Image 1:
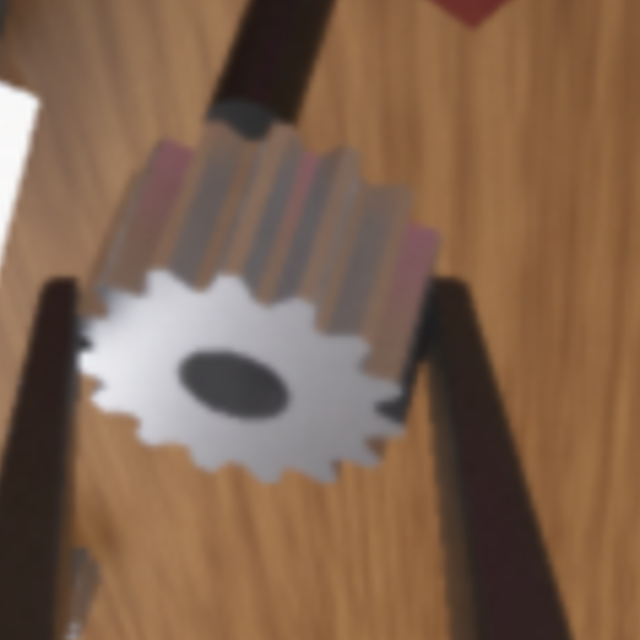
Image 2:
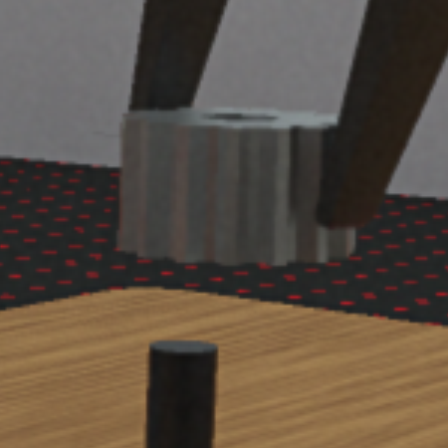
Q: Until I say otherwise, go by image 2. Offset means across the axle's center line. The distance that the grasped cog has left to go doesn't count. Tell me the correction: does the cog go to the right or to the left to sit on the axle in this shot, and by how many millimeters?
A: To the left, 5.5 millimeters

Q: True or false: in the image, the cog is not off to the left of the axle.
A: True

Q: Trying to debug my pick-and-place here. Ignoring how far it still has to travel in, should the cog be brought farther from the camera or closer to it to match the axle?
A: Farther

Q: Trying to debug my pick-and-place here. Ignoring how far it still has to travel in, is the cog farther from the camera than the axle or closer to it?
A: Closer
